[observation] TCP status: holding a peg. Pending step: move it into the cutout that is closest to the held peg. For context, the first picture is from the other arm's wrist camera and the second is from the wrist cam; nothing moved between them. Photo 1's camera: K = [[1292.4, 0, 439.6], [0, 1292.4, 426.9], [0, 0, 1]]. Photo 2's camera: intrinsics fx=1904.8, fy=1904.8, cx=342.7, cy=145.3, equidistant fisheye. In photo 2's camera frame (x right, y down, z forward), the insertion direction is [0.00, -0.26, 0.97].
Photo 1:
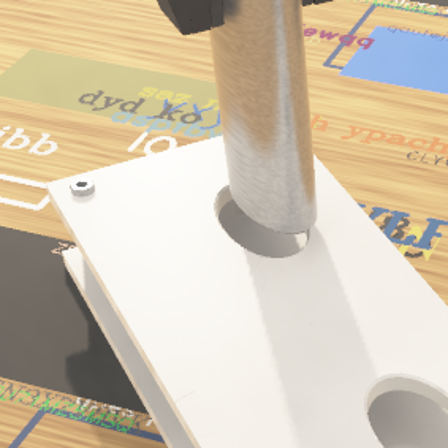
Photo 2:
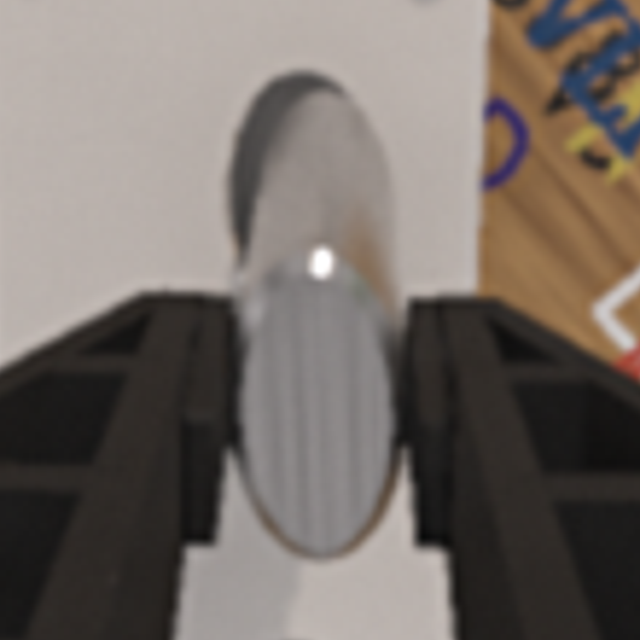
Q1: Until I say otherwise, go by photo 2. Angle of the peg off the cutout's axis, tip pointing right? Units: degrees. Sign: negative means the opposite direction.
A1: 0
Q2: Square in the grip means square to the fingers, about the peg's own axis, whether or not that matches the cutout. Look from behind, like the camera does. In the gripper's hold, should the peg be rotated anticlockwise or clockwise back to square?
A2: It should be rotated clockwise by 3 degrees.
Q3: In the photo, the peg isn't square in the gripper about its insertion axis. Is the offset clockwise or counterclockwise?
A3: Counterclockwise
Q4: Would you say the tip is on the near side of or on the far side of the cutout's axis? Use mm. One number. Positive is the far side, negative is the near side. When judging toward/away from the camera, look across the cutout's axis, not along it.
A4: 0
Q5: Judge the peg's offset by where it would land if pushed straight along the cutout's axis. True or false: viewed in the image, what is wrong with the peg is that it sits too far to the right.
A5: True
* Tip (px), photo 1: [273, 202]
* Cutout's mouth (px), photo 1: [261, 217]
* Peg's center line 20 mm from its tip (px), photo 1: [263, 104]
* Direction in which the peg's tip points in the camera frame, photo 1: [0.00, 0.71, 0.70]
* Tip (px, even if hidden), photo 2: [327, 210]
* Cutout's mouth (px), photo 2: [301, 200]
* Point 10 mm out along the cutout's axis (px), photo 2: [298, 232]
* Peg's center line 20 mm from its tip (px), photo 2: [324, 279]
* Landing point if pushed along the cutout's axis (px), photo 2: [327, 202]
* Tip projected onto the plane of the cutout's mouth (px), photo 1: [274, 214]
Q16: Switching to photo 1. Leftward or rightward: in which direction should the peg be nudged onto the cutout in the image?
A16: Leftward
